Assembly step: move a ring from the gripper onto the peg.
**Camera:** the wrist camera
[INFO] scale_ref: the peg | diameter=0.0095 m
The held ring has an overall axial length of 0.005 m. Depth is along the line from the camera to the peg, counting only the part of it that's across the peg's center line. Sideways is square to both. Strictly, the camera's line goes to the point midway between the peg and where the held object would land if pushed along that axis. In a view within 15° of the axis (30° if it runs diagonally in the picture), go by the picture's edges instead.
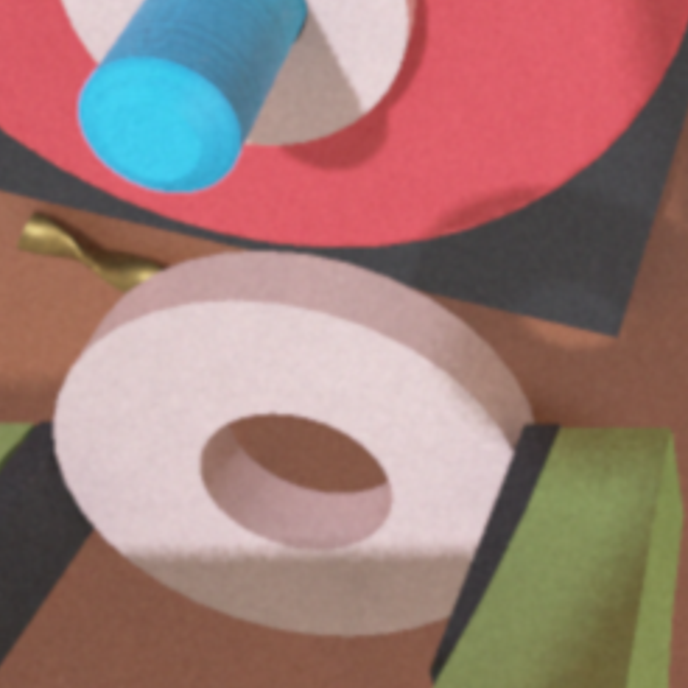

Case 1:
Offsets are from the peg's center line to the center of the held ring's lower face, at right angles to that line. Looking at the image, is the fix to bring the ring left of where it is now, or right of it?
The fix is to bring it left.

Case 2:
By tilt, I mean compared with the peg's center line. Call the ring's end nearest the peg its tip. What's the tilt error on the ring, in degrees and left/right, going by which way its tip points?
3° right

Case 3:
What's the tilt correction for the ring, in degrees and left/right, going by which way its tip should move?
3° left

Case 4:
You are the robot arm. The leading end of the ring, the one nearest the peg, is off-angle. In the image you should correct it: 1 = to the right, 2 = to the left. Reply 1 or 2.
2

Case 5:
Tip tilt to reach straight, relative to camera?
6° away from the camera.

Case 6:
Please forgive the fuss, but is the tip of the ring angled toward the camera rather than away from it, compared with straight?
Yes
